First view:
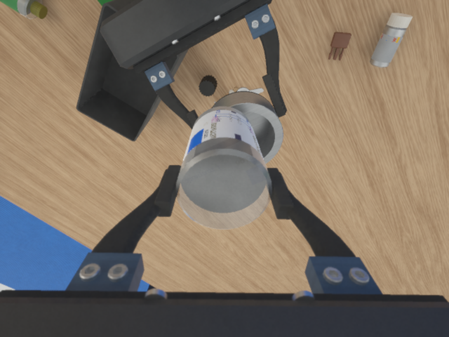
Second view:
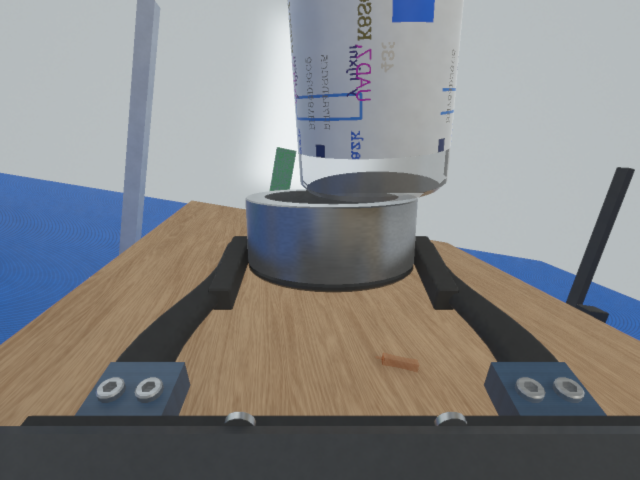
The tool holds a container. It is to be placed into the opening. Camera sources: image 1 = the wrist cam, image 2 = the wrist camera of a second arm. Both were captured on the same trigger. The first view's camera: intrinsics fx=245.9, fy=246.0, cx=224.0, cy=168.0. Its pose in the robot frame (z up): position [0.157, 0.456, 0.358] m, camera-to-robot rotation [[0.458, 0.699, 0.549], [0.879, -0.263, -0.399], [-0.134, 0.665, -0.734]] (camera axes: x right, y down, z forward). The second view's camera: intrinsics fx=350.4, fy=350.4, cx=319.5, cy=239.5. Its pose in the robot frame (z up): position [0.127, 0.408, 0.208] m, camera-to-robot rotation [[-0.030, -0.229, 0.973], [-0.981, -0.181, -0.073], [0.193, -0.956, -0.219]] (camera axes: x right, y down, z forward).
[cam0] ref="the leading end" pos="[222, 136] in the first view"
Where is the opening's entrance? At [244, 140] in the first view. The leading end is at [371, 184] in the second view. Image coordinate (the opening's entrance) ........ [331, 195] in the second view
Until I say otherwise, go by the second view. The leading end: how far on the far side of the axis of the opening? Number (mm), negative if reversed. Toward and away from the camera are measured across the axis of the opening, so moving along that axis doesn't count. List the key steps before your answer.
The second view: leading end at [371, 184], opening at [331, 195]
The first view: leading end at [222, 136], opening at [244, 140]
Let g be the gap along the axis, d the offset away from the second view's camera, and s the offset to the right in the second view
s ≈ 14.0 mm
In the second view it looks 3.7 mm out along the axis: 0.99 g + 0.11 d - 0.01 s = 3.7
In the first view it looks -6.6 mm out along the axis: 0.52 g + 0.85 d + 0.12 s = -6.6
Solving: g = 5.3 mm, d = -13.0 mm
Final answer: -13.0
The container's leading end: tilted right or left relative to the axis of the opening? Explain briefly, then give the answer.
Leading end at [371, 184]
30 mm back along its center line: [372, 84]
If it were straight, that would be at [374, 85]
The difference has a component of 3.5 px left
At about 3.35 px/mm, that's 3.5 / 3.35 = 1.0 mm
Its rear end leans asin(1.0 / 30) = 2° that way, so its leading end points right
Final answer: right
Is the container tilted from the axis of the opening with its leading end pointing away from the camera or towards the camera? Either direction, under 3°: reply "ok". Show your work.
Leading end at [371, 184]
30 mm back along its center line: [372, 84]
If it were straight, that would be at [374, 85]
The difference has a component of 3.2 px towards the camera
At about 0.7 px/mm, that's 3.2 / 0.7 = 4.6 mm
Its rear end leans asin(4.6 / 30) = 9° that way, so its leading end points away from the camera
Final answer: away
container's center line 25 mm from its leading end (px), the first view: [222, 149]
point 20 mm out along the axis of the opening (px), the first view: [247, 154]
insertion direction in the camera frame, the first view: [-0.04, -0.60, 0.80]
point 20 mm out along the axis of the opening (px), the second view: [331, 139]
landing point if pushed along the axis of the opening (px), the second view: [371, 200]
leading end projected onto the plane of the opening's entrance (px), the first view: [222, 132]
